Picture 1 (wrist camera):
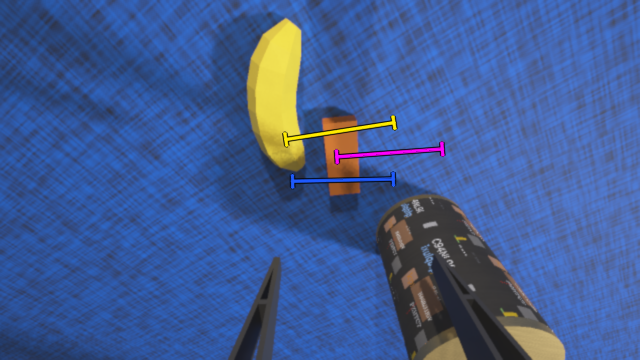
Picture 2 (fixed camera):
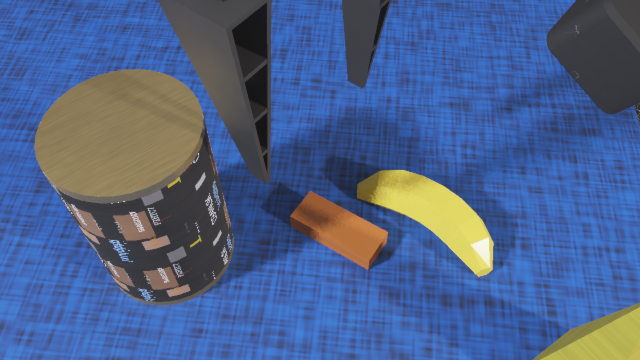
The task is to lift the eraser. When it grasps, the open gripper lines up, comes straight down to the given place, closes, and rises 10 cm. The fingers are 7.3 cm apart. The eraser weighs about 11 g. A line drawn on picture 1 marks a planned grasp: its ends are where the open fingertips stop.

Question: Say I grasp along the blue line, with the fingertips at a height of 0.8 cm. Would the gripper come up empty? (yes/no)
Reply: no
